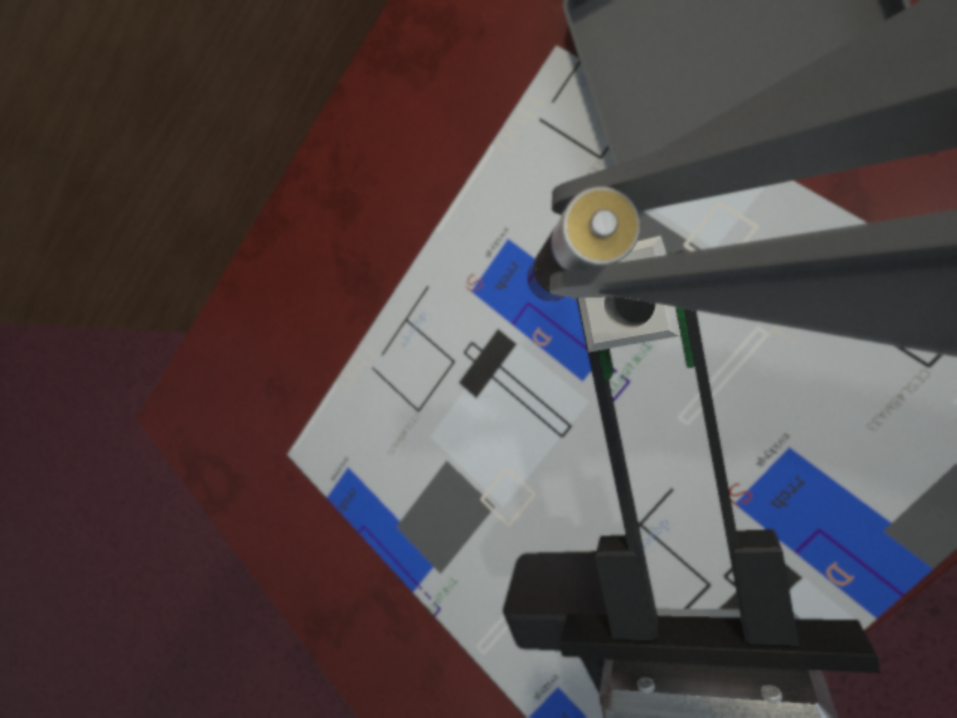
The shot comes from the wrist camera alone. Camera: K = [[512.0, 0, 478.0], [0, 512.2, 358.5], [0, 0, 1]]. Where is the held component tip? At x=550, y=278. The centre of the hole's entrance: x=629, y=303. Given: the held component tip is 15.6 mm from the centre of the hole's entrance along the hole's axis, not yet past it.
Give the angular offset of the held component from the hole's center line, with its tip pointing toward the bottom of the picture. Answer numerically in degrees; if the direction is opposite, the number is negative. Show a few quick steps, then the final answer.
Tip at x=550, y=278
30 mm back along its center line: x=579, y=248
If it were straight, that would be at x=508, y=274
The difference has a component of 25.6 px toward the top of the picture
At about 6.26 px/mm, that's 25.6 / 6.26 = 4.1 mm
Its rear end leans asin(4.1 / 30) = 8° that way, so its tip points toward the bottom of the picture
Final answer: 8
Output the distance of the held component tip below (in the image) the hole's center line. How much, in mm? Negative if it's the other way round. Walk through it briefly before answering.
Tip at x=550, y=278, hole at x=629, y=303
Gap along the axis ≈ 15.6 mm
Pushed straight in, it lands at x=565, y=279
Its miss has a component of 24.3 px toward the top of the picture
Scale that way ≈ 4.17 px/mm
Offset = 24.3 / 4.17 = 5.8 mm
Final answer: -5.8
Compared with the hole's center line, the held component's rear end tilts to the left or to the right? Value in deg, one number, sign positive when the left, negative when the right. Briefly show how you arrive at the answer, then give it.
Tip at x=550, y=278
30 mm back along its center line: x=579, y=248
If it were straight, that would be at x=508, y=274
The difference has a component of 67.1 px to the right
At about 6.03 px/mm, that's 67.1 / 6.03 = 11.1 mm
Its rear end leans asin(11.1 / 30) = 22° that way, so its tip points to the left
Final answer: -22
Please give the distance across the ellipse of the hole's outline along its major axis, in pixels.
52 px
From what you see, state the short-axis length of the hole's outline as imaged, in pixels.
49 px
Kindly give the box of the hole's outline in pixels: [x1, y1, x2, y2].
[604, 278, 655, 328]
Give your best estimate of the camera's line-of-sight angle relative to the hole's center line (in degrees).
5 degrees
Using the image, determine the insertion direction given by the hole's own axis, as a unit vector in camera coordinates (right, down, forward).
[0.36, -0.13, 0.92]
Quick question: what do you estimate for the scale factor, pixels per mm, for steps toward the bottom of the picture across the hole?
4.2
